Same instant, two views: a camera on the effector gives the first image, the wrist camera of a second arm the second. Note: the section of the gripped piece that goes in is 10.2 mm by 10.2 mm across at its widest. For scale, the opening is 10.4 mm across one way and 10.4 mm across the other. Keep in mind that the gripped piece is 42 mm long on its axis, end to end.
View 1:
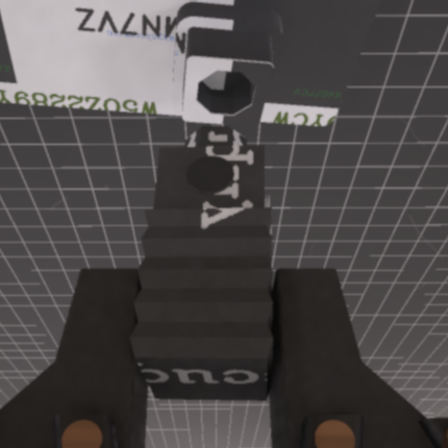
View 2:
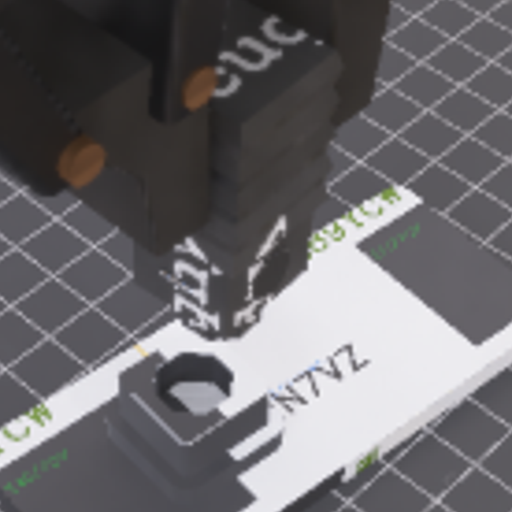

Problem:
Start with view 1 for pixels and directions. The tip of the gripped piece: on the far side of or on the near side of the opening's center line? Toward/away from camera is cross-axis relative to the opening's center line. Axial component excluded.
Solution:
near side
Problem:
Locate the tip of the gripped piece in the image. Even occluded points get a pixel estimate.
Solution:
(216, 146)
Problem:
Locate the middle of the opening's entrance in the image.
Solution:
(225, 94)
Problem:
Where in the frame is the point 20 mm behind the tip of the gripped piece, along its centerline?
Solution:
(212, 247)
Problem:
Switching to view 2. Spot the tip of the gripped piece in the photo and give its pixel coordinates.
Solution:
(219, 312)
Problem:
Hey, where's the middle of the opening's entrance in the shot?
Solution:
(193, 381)
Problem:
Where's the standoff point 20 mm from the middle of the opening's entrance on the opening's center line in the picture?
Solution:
(191, 281)
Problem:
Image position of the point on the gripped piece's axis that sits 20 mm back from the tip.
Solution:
(224, 197)
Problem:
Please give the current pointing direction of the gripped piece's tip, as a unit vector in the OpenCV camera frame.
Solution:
[-0.04, 0.66, 0.75]
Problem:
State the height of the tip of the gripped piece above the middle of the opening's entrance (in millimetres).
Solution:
15.3 mm
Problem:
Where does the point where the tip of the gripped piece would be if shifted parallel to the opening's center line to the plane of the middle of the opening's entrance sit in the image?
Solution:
(219, 387)
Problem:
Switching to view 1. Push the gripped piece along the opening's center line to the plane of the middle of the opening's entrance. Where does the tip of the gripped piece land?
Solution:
(216, 80)
